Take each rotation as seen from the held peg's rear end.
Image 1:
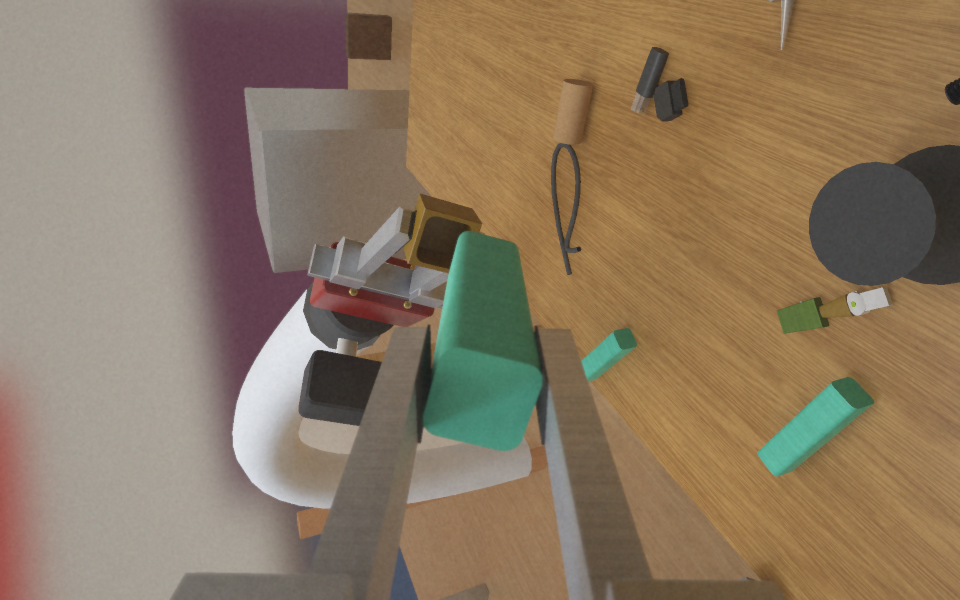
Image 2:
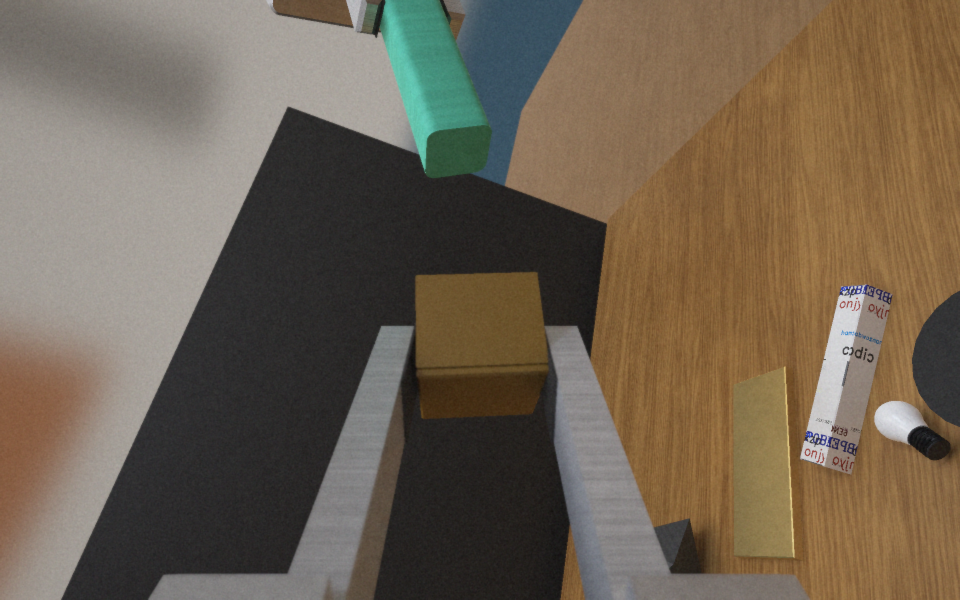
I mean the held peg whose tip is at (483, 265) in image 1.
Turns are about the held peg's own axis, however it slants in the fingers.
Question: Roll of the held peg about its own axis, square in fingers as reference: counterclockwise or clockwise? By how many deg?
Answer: 14.7 degrees clockwise

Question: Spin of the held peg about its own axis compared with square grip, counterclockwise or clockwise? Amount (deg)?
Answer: 14.7 degrees clockwise

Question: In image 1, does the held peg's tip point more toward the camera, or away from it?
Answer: away
